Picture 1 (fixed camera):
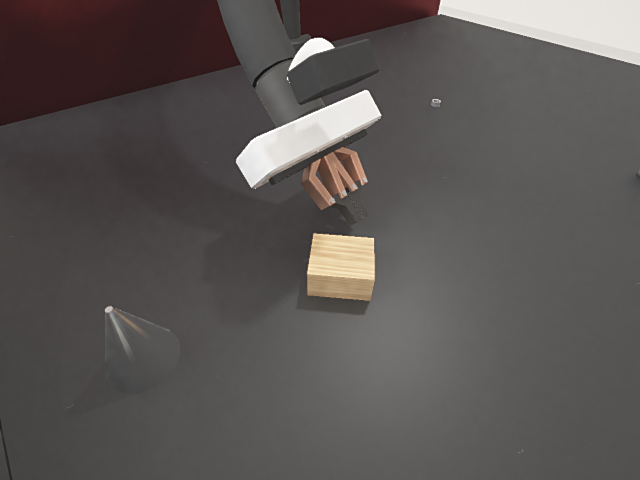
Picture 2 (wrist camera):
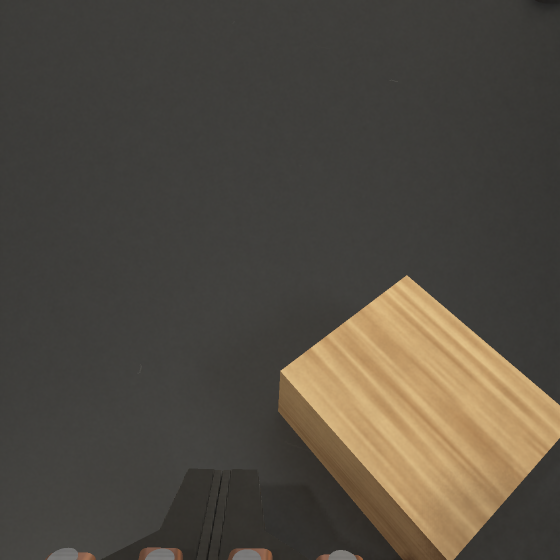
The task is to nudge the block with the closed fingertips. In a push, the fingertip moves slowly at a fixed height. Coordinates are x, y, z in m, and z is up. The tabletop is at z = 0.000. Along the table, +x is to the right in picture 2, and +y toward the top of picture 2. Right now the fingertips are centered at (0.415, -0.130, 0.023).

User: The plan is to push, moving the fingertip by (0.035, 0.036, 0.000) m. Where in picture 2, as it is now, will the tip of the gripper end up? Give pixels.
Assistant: (366, 349)

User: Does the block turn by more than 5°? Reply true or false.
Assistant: true

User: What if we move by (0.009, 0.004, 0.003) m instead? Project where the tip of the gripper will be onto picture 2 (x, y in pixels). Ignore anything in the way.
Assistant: (265, 474)
